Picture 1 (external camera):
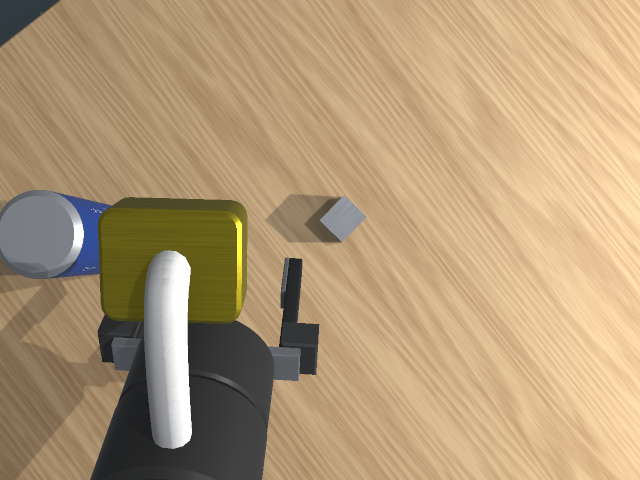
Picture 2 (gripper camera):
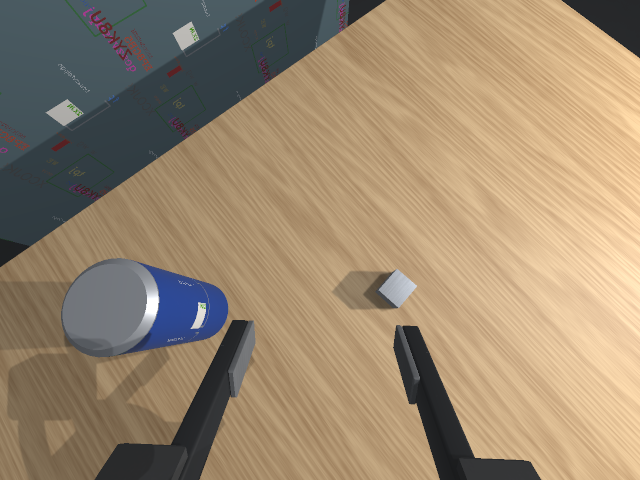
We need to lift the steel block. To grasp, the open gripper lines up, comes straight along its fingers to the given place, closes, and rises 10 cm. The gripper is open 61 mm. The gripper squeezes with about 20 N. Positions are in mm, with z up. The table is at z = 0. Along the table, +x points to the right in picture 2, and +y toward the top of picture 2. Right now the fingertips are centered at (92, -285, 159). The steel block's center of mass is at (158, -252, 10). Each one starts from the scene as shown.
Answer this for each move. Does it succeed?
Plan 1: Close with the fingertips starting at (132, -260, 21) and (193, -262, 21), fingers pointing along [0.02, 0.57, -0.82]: No.
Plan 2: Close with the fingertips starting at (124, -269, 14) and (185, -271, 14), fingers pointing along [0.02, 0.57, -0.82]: No.
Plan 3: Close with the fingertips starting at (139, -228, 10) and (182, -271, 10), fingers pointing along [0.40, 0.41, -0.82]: Yes.
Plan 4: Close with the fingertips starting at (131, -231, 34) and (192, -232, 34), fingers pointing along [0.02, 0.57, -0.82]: No.
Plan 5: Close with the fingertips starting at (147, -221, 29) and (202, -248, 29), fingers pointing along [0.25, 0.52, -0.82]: No.
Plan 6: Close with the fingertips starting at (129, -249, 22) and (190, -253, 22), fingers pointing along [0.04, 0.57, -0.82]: No.
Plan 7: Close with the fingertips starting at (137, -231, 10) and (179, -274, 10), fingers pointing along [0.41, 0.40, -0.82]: Yes.
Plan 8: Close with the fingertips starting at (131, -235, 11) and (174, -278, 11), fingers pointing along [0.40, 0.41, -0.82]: Yes.
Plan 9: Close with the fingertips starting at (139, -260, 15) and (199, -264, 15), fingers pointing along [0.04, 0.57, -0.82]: No.
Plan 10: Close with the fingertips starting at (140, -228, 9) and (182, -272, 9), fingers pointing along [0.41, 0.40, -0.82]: Yes.
